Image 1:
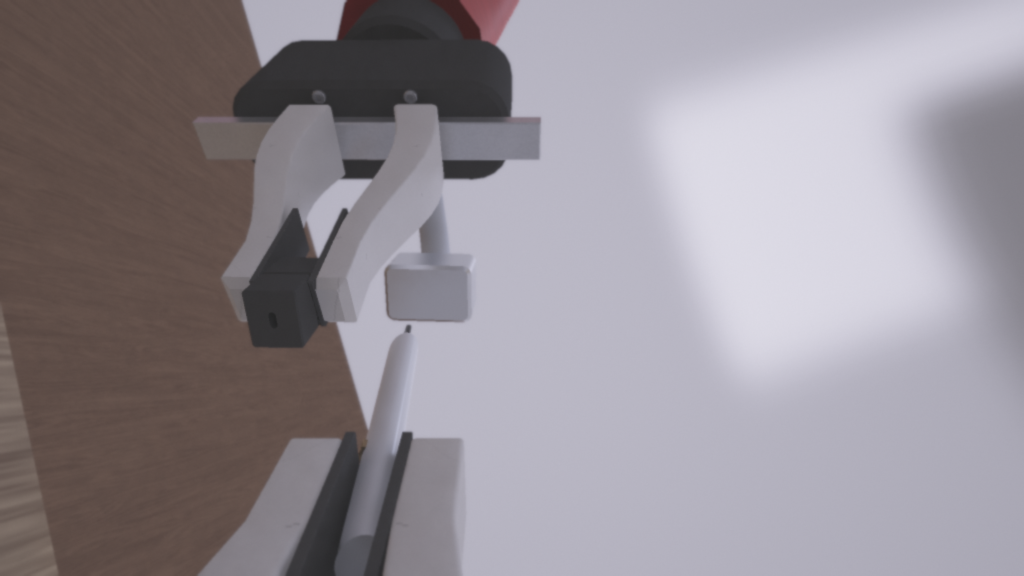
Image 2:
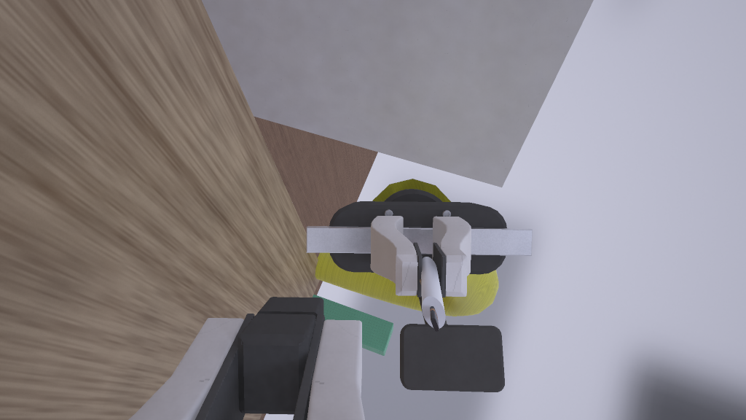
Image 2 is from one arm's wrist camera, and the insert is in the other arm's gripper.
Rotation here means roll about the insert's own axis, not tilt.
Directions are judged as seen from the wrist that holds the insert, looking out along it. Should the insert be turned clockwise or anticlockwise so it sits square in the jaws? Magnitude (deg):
Anticlockwise, 21°
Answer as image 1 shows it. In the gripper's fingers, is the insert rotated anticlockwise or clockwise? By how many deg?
Clockwise, 21°
